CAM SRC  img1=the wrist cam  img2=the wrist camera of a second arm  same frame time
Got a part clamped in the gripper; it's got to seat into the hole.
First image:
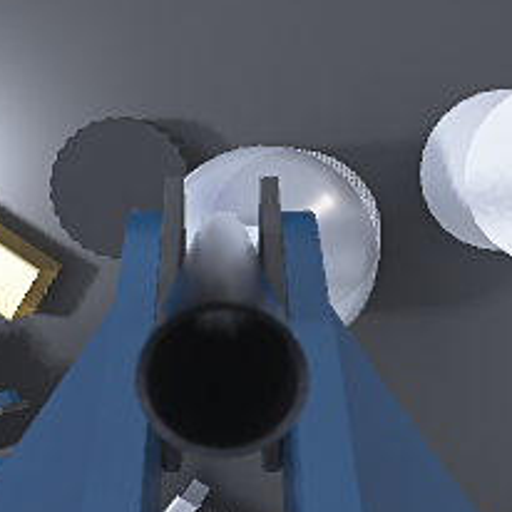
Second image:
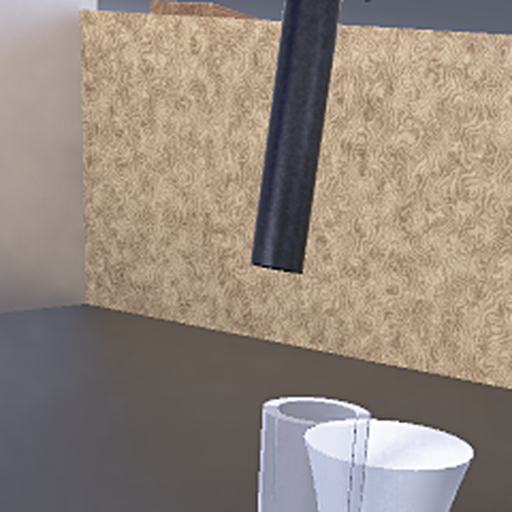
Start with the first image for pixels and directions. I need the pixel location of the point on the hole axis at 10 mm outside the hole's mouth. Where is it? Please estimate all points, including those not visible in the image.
(217, 287)
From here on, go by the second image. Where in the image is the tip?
(276, 268)
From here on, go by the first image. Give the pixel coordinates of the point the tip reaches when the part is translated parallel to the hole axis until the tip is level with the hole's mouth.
(241, 227)
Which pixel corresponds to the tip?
(222, 235)
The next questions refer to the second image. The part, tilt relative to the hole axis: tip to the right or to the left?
Left
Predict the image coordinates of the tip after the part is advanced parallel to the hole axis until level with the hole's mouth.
(269, 395)
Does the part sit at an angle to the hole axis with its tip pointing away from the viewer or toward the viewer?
Toward
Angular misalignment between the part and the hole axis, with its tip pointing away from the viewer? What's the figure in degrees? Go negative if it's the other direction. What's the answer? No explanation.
-9
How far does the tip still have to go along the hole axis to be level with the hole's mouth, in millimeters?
19.0 mm
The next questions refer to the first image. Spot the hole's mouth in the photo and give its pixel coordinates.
(228, 279)
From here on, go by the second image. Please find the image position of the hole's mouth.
(317, 410)
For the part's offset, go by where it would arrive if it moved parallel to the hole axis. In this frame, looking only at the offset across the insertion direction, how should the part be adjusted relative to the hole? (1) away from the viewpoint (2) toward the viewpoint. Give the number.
2
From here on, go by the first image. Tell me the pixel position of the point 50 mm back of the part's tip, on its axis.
(222, 266)
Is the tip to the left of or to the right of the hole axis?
Right
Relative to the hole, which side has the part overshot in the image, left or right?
Right
